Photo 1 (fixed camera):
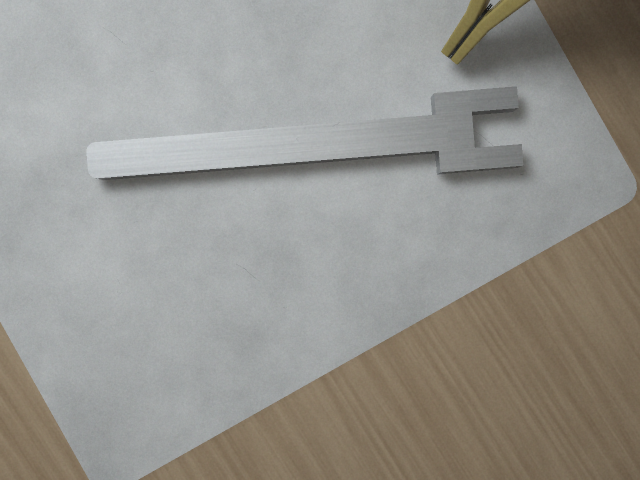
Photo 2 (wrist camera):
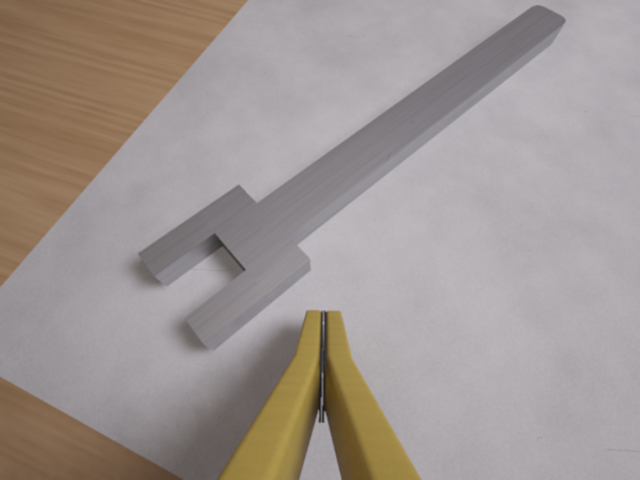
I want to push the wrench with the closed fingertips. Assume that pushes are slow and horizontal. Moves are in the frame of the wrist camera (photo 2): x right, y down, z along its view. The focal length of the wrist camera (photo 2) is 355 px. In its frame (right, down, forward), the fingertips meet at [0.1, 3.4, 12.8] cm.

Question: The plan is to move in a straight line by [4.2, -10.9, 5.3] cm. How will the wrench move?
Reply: It slides along with almost no turn.

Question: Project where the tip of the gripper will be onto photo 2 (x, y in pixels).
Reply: [404, 94]

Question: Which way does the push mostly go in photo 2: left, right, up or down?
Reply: up

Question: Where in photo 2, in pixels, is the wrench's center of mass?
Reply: [383, 144]

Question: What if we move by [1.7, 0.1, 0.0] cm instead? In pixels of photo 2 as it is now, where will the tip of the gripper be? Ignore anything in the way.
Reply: [370, 338]

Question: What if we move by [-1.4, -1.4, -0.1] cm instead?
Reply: [285, 296]

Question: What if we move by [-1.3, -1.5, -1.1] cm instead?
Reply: [284, 299]

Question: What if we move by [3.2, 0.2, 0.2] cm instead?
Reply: [409, 338]
